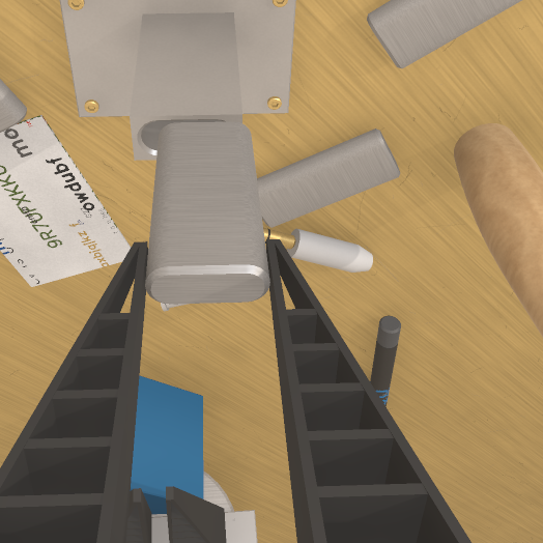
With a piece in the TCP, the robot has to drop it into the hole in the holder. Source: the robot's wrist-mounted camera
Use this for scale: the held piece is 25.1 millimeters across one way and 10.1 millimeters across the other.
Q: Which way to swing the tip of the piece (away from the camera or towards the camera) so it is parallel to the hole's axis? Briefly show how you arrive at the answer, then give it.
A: If it were straight, the piece would be seen about 38° from end-on
It's seen about 31° from end-on
Its rear end leans 38 - 31 = 7° towards the camera, so its tip points away from the camera
So: Towards

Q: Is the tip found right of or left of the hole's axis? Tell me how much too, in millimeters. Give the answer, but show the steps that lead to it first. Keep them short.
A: Tip at [205, 136], hole at [187, 137]
Gap along the axis ≈ 2.3 mm
Pushed straight in, it lands at [205, 131]
Its miss has a component of 17.8 px right
Scale that way ≈ 3.65 px/mm
Offset = 17.8 / 3.65 = 4.9 mm
So: 4.9 mm right

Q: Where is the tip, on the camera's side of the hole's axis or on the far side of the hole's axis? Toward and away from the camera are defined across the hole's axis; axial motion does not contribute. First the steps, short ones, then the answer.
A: Tip at [205, 136], hole at [187, 137]
Gap along the axis ≈ 2.3 mm
Pushed straight in, it lands at [205, 131]
Its miss has a component of 6.8 px towards the camera
Scale that way ≈ 2.88 px/mm
Offset = 6.8 / 2.88 = 2.4 mm
So: Camera's side

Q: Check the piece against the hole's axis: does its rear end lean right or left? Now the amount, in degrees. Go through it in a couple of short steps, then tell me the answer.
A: Tip at [205, 136]
50 mm back along its center line: [207, 257]
If it were straight, that would be at [207, 278]
The difference has a component of 0.1 px left
At about 4.69 px/mm, that's 0.1 / 4.69 = 0.0 mm
Its rear end leans asin(0.0 / 50) = 0° that way
So: 0°
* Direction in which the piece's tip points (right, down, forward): [-0.04, -0.53, 0.85]
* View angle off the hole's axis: 38°
